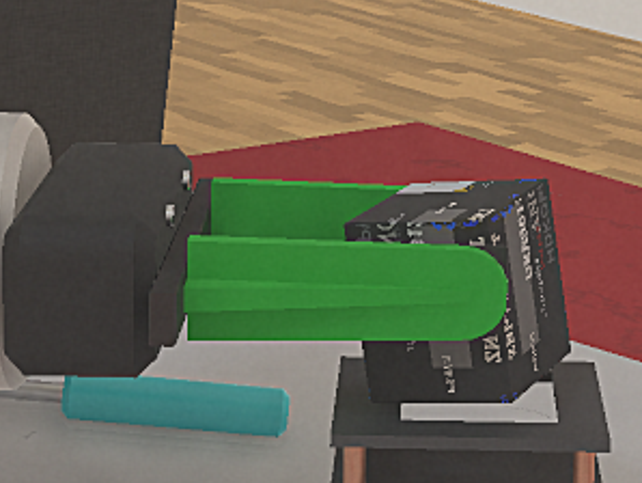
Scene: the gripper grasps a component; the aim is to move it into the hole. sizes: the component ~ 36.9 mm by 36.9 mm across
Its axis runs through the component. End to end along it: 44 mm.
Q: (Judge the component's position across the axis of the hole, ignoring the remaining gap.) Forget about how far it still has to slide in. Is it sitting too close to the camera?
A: Yes

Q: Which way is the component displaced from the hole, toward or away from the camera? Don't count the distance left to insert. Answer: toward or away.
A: toward

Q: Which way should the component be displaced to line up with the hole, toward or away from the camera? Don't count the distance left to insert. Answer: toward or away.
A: away

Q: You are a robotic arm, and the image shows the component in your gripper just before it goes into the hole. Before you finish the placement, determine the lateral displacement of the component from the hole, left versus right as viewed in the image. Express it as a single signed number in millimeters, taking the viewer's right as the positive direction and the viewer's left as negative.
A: -1.7 mm

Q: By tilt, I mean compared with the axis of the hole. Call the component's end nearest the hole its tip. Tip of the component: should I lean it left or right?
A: Left.
